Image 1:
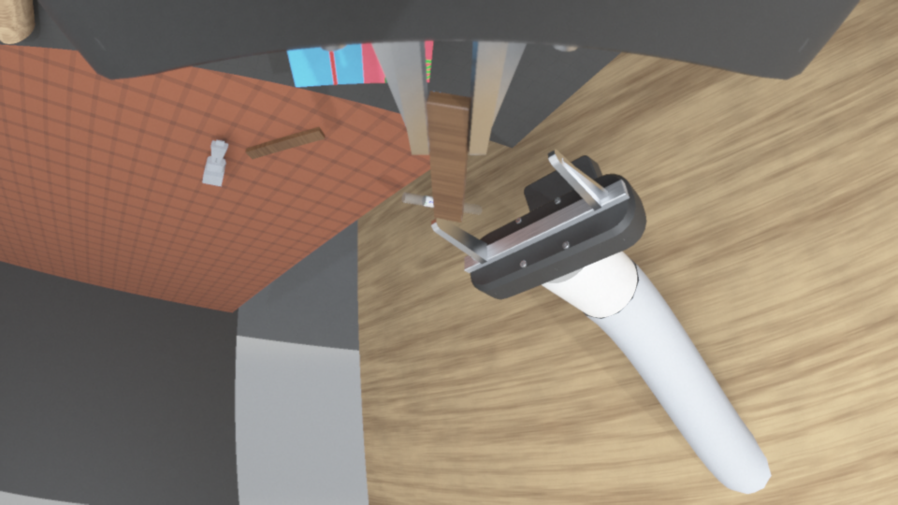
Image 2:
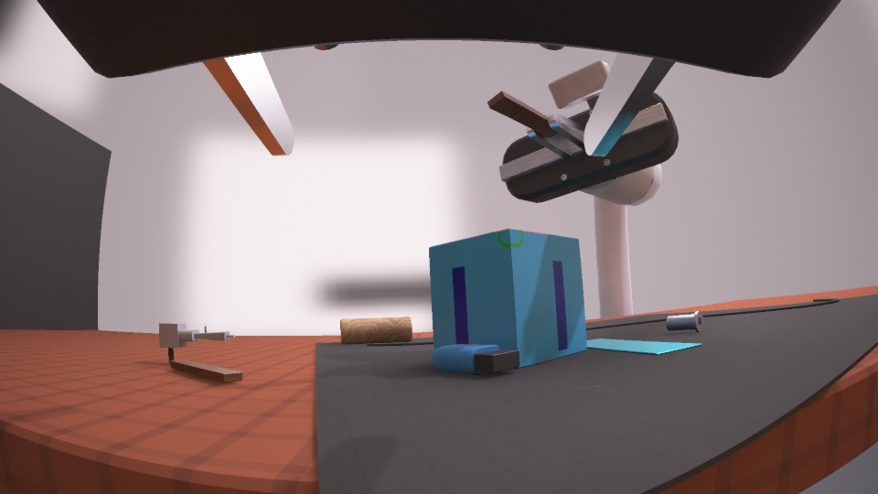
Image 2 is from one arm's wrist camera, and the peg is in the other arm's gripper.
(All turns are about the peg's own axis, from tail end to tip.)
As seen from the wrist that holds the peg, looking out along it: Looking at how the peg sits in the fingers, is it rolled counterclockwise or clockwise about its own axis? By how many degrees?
clockwise, 12°
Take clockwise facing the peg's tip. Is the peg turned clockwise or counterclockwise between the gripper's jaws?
counterclockwise
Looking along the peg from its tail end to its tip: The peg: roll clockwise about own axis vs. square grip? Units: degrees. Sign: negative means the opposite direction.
12
